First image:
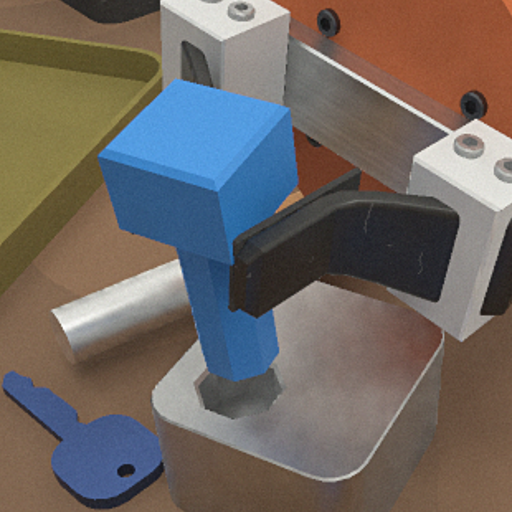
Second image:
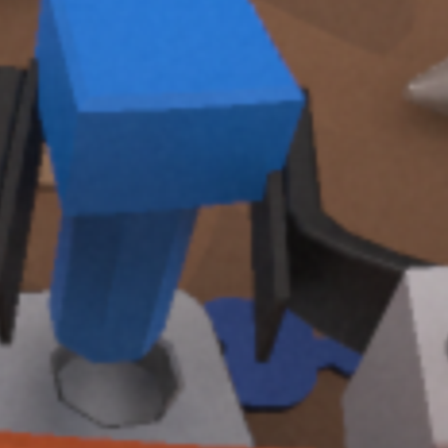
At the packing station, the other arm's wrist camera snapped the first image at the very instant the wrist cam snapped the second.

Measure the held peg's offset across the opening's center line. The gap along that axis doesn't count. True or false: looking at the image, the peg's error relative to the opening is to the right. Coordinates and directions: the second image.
False
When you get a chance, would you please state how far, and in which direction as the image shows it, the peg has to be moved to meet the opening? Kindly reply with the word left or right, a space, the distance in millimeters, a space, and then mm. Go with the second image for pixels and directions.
right 3.8 mm
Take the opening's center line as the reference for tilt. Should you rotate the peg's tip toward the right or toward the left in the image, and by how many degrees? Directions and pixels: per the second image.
Toward the left, 3°
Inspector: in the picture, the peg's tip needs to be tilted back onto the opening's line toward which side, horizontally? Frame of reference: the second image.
Left
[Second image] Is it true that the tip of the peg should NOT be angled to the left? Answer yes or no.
no
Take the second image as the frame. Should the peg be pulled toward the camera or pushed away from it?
pulled
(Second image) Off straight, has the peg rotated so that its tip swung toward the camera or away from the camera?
Toward the camera
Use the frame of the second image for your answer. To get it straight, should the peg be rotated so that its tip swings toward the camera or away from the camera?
Away from the camera
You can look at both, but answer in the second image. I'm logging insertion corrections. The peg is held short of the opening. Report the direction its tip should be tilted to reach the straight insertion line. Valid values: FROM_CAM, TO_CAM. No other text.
FROM_CAM
